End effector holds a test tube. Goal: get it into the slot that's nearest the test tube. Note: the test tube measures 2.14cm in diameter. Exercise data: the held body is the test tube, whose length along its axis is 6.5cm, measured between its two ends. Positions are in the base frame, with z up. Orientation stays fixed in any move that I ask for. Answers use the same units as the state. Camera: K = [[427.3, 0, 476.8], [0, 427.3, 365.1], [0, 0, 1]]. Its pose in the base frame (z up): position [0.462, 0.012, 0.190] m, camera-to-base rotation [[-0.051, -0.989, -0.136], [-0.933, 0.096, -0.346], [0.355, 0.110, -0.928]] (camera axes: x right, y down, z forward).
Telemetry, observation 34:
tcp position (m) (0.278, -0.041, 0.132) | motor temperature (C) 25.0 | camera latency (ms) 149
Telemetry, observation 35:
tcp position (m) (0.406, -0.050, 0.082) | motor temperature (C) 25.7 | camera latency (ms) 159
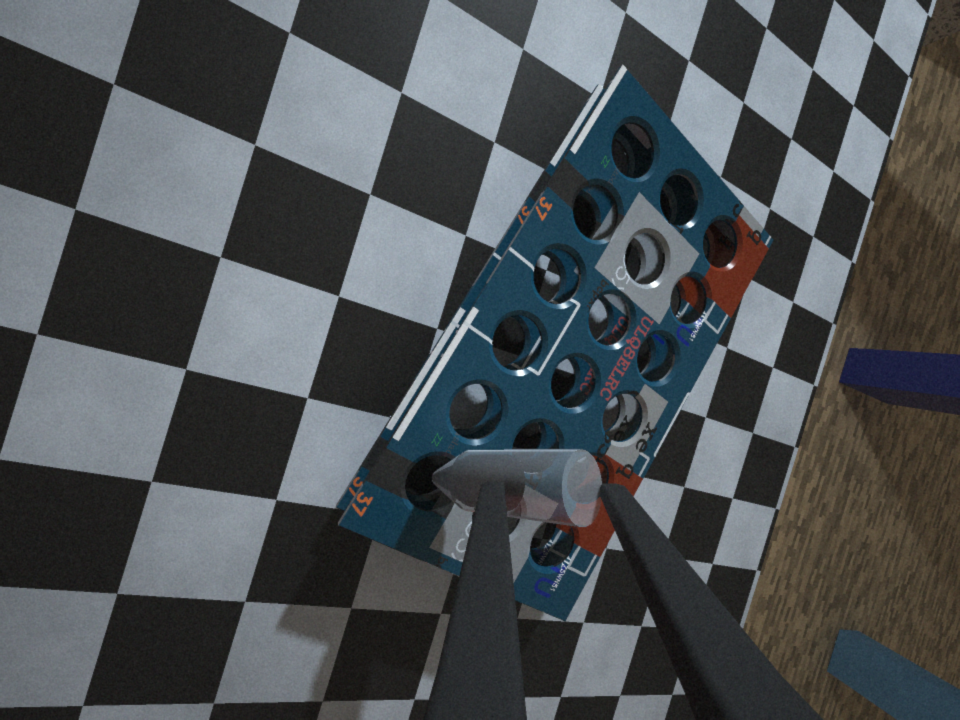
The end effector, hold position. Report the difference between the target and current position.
(0.000, 0.000, 0.000)

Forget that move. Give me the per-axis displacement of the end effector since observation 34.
(0.128, -0.009, -0.050)

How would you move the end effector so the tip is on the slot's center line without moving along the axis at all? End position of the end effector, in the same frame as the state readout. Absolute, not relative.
(0.402, -0.050, 0.082)
